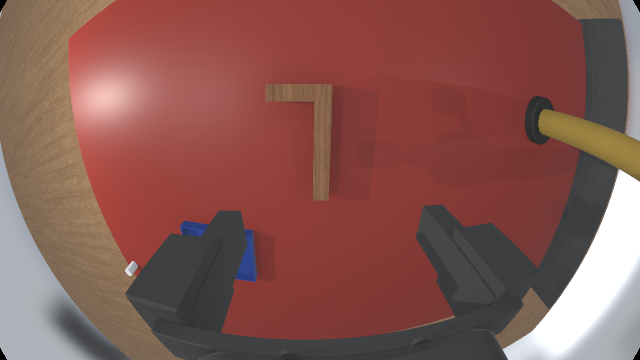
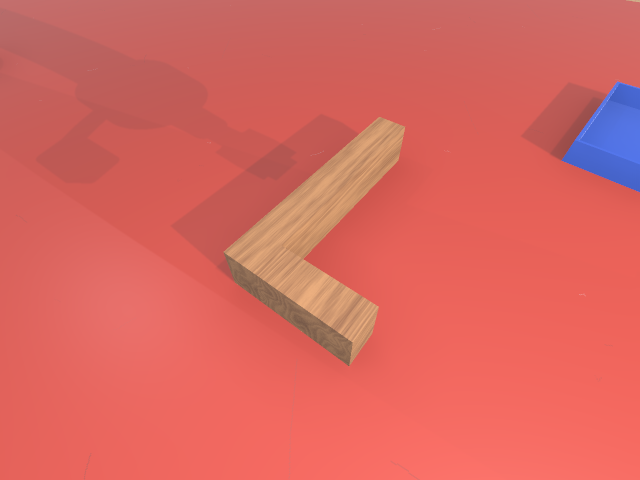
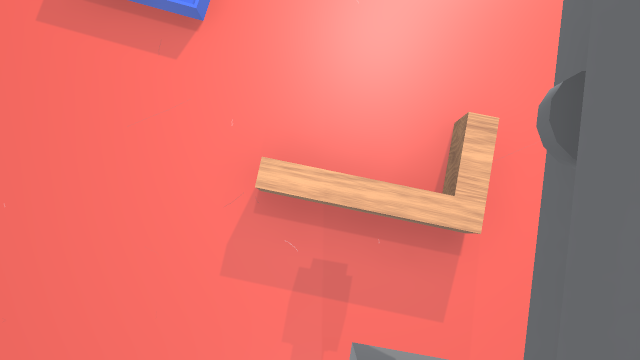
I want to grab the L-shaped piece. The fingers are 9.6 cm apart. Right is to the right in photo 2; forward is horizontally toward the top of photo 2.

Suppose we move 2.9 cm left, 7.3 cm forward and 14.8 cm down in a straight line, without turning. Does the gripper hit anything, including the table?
No.
